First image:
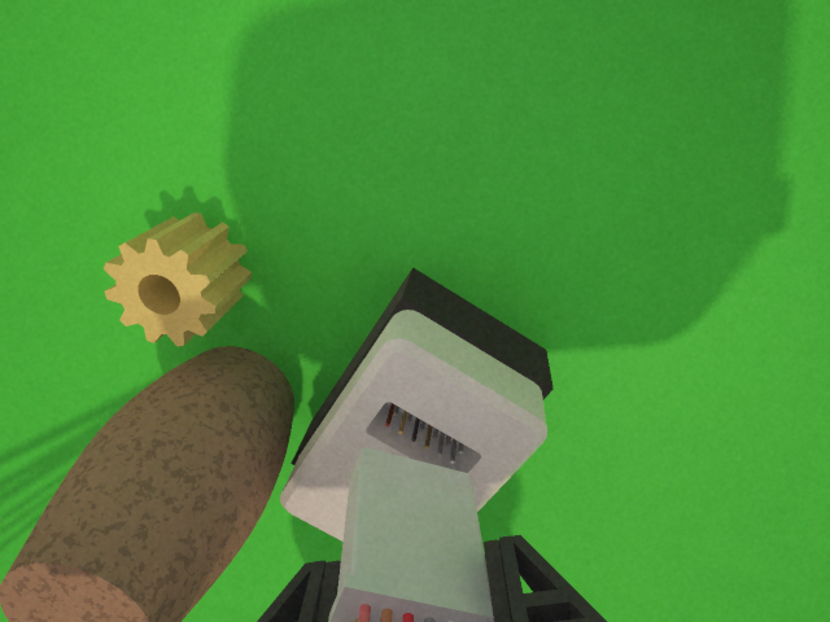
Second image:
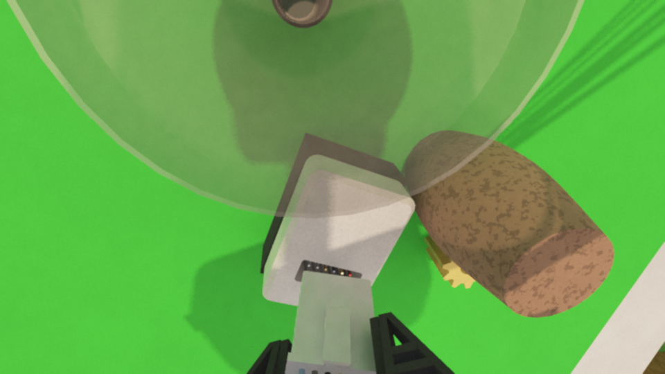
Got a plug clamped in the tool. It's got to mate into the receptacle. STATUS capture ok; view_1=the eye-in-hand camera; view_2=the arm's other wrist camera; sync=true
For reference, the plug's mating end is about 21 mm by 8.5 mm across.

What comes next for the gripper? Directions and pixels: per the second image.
Tilt the plug's back end 9° right, pivoting on its leading end. Twist it 13° clockwise, as seen from its back end. Move the plug 1.6 mm left and 2.6 mm away from the camera. Then slide it straight in.

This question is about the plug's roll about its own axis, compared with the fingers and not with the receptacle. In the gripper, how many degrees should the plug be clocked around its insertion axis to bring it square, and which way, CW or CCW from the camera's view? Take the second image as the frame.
29° CCW

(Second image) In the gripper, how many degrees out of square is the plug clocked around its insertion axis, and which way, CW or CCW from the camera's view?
29° CW
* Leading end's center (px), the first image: x=410, y=477
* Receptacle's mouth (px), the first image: x=423, y=443
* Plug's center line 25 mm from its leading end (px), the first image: x=414, y=596
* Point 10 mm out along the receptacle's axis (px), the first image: x=417, y=479
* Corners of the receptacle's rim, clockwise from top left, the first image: x=387, y=400, x=483, y=455, x=457, y=484, x=363, y=431
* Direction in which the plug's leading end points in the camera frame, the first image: [-0.03, -0.41, 0.91]
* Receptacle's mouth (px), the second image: x=328, y=277
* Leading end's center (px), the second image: x=335, y=284
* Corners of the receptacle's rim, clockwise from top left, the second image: x=302, y=259, x=363, y=273, x=352, y=293, x=293, y=280
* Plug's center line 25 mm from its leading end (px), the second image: x=333, y=360
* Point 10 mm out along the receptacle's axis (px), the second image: x=332, y=299
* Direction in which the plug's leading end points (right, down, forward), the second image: [0.02, -0.48, 0.88]
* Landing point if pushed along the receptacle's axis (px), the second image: x=332, y=270
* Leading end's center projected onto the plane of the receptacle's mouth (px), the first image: x=414, y=453

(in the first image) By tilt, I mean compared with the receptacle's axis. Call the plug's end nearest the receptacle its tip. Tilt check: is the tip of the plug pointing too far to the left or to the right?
left

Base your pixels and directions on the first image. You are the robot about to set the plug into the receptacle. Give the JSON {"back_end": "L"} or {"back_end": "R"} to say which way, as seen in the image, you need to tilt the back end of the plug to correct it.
{"back_end": "L"}

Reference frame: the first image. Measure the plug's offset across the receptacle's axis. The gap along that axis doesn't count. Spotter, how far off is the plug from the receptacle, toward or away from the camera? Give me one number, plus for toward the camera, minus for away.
-2.7 mm

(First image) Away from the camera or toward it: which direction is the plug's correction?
Toward the camera.
